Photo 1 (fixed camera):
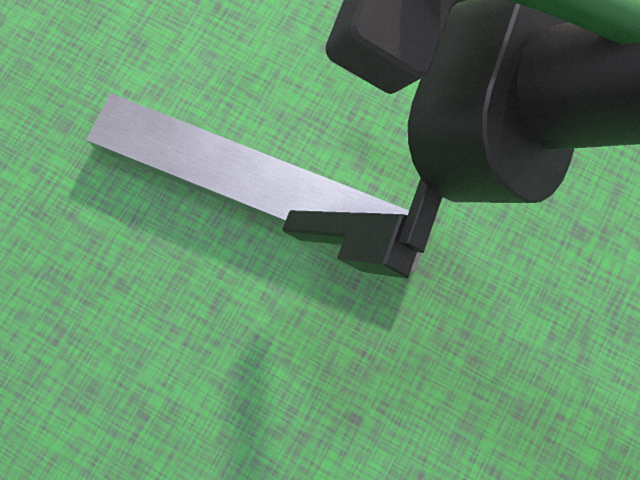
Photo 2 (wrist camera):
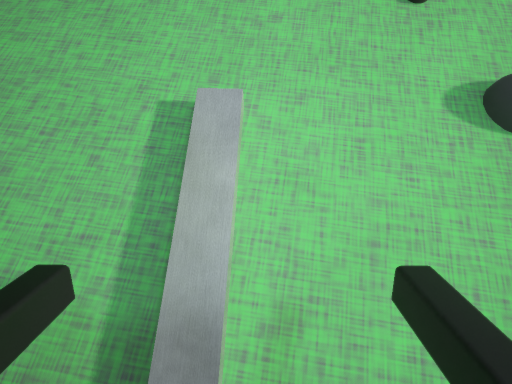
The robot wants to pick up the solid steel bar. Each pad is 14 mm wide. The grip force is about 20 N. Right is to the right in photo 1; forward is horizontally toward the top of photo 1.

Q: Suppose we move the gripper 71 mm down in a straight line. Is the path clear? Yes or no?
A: Yes
